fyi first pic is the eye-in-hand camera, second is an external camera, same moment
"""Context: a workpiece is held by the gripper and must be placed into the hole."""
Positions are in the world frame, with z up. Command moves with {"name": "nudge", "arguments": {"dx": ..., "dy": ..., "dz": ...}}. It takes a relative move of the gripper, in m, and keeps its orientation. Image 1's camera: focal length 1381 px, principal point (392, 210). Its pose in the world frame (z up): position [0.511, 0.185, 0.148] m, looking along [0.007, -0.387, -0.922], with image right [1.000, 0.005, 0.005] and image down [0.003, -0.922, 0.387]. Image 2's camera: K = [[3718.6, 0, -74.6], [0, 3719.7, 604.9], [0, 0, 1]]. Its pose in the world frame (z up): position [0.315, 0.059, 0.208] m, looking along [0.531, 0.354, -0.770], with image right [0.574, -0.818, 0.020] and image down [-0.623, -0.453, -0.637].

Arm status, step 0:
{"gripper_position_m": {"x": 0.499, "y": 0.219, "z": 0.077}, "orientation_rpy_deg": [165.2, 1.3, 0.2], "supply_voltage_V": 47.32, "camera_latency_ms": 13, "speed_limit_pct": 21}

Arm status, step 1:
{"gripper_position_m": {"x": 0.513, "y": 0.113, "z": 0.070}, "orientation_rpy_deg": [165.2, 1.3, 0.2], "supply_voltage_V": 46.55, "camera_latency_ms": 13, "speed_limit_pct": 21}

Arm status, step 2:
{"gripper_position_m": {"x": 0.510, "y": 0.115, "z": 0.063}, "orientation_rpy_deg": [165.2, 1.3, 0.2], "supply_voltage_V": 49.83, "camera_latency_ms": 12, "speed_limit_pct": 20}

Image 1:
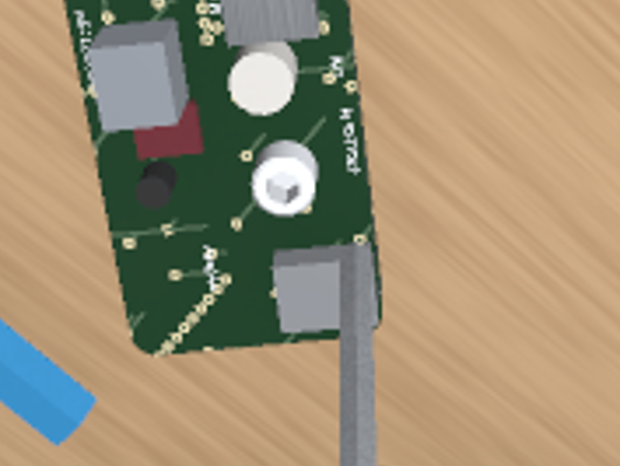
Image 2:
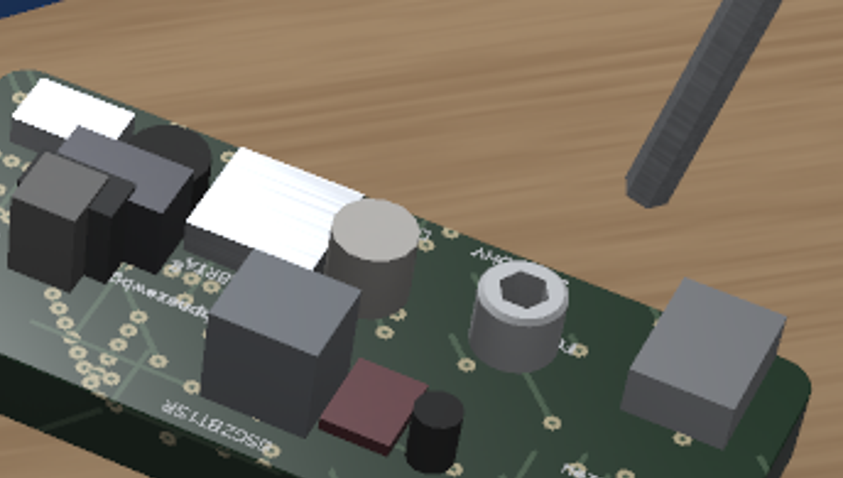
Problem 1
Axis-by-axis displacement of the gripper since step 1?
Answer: {"x": -0.003, "y": 0.002, "z": -0.007}

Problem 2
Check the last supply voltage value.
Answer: 49.83 V

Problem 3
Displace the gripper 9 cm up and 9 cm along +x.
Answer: {"name": "nudge", "arguments": {"dx": 0.090, "dy": 0.000, "dz": 0.090}}
